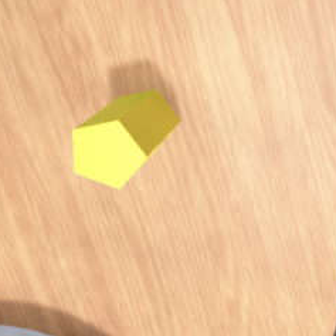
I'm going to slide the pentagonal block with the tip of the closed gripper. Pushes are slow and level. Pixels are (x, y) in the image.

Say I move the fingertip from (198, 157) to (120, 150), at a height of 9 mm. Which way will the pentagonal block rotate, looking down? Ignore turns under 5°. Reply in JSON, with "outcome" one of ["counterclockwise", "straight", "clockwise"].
{"outcome": "clockwise"}
